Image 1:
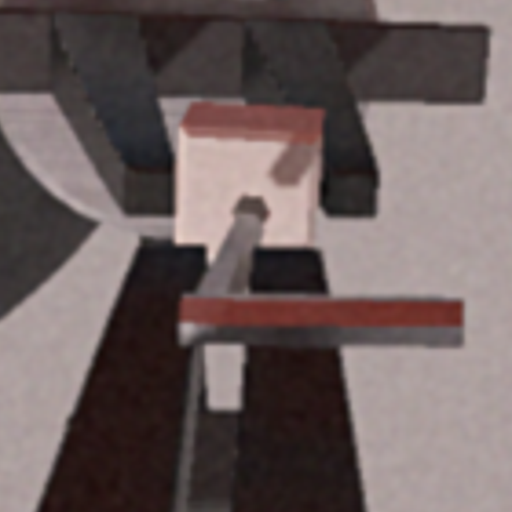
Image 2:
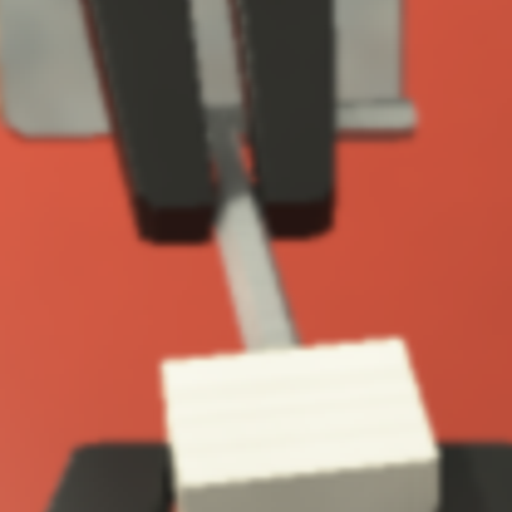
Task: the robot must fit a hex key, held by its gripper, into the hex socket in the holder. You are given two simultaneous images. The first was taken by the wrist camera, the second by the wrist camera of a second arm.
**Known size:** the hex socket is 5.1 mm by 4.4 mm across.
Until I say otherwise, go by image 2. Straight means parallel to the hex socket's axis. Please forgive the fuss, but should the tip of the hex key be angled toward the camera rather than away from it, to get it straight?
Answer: No
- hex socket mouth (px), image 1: (250,212)
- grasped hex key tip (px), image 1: (246,229)
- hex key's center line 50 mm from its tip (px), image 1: (218,301)
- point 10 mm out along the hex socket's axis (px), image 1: (246,235)
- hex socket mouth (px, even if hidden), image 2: (292,418)
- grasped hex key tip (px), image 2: (279,364)
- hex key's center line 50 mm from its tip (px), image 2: (220,155)
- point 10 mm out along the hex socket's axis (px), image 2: (275,346)
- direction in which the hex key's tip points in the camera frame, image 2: [0.20, 0.46, -0.87]
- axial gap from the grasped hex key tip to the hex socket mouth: 7.4 mm
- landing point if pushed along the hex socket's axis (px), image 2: (291,418)
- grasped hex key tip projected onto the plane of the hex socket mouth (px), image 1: (250,213)
